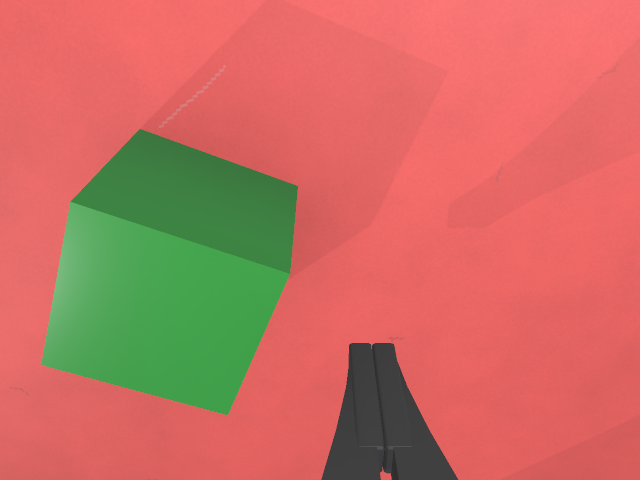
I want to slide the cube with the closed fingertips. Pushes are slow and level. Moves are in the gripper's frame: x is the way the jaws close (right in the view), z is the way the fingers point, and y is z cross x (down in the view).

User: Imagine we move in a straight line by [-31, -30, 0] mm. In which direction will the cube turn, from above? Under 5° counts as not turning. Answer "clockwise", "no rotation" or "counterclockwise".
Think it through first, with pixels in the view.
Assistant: The push goes from [370, 354] to [249, 260].
In the view, it goes mostly left.
The center of mass is at [182, 266]. Projected to the push's height, it's at [171, 293].
The push's line passes above the center of mass.
Pushing left, above the center of mass, turns it counterclockwise.
Answer: counterclockwise
